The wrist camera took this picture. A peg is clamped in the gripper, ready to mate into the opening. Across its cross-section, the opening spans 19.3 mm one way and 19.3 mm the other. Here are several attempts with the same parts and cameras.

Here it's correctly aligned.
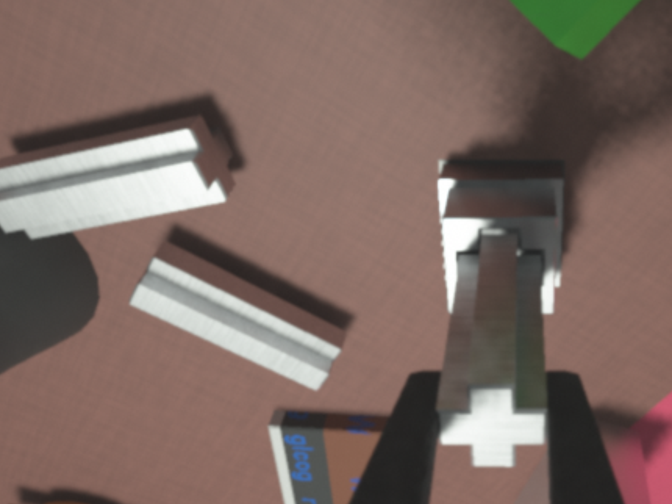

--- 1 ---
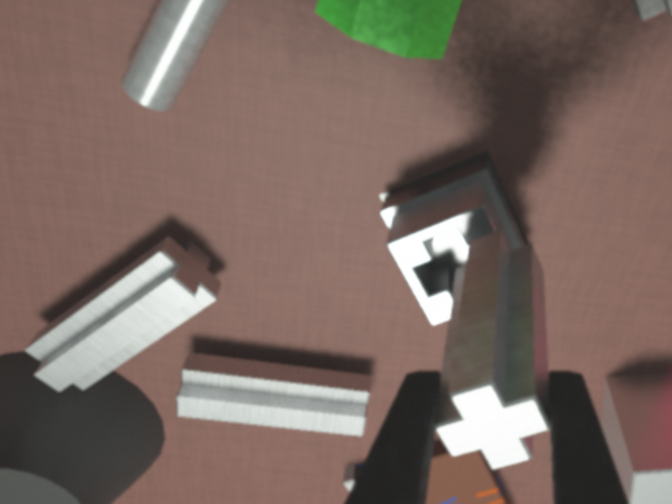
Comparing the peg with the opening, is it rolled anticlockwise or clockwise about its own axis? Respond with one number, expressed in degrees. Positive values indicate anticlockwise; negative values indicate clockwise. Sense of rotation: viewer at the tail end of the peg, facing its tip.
0
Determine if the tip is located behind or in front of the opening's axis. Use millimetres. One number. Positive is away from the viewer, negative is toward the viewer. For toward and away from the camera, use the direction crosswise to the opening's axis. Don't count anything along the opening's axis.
-4.8

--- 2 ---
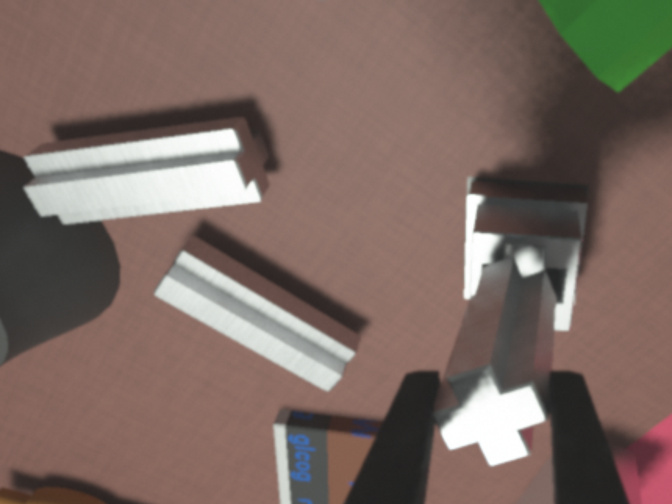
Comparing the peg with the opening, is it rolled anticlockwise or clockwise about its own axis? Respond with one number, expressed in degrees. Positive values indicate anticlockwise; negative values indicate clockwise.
26
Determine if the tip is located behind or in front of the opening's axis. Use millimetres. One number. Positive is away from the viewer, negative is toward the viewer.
0.5

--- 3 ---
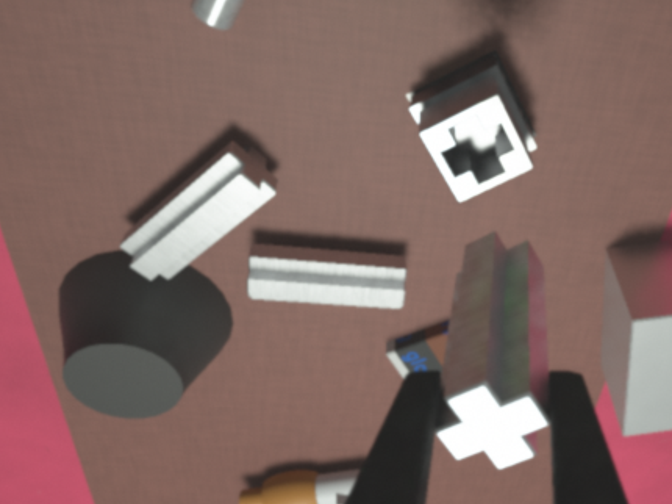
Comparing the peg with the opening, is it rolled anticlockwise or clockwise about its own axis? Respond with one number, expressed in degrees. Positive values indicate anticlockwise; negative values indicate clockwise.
3
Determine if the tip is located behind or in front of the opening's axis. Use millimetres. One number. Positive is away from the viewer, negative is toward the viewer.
1.0
